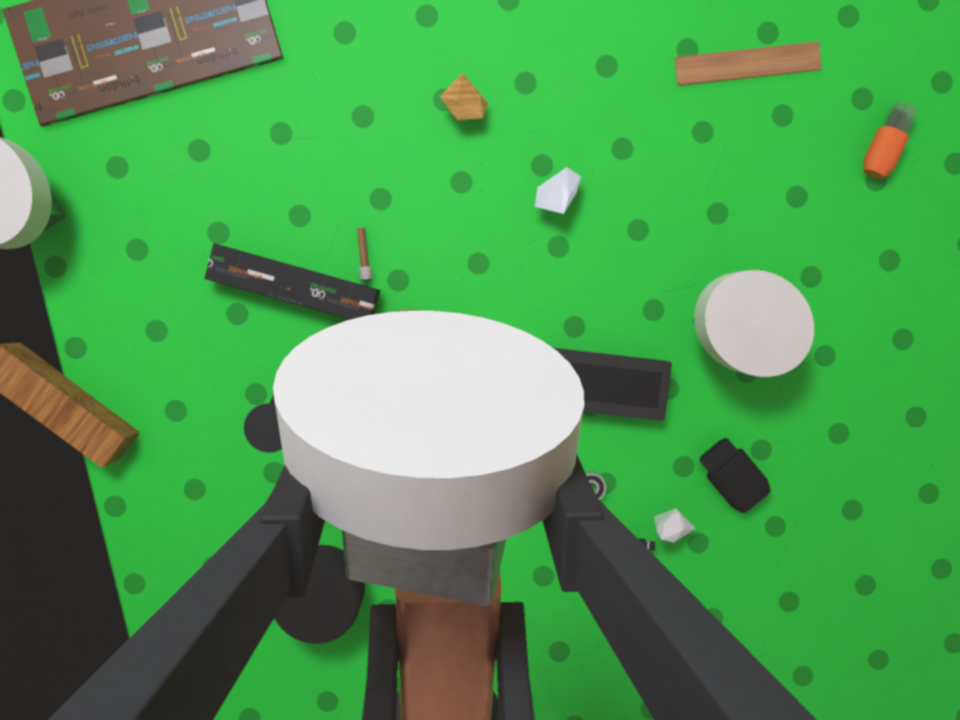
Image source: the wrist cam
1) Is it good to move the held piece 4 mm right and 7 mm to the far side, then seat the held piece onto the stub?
No. Twist the held piece 14.5° counterclockwise, as seen from its rear end. Then make that move, and guide it straight on.
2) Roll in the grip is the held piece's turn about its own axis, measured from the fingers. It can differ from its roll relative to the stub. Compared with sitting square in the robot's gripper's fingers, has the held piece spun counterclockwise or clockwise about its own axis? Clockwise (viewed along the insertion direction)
Clockwise
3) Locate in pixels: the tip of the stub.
(448, 575)
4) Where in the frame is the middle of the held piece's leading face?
(429, 552)
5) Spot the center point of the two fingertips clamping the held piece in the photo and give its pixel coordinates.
(434, 462)
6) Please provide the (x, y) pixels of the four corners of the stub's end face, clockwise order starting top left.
(397, 550), (498, 549), (502, 601), (394, 603)
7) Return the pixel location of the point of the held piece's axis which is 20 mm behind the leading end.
(429, 489)
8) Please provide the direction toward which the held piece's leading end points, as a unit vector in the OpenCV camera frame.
[-0.04, 0.82, 0.58]
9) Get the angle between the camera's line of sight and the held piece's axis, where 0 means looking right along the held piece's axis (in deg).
40.2
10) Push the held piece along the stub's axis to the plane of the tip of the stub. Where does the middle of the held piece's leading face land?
(430, 599)
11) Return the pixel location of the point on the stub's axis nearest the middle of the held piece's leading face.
(449, 528)
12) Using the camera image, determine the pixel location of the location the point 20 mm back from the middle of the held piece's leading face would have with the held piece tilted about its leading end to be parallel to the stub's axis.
(429, 489)
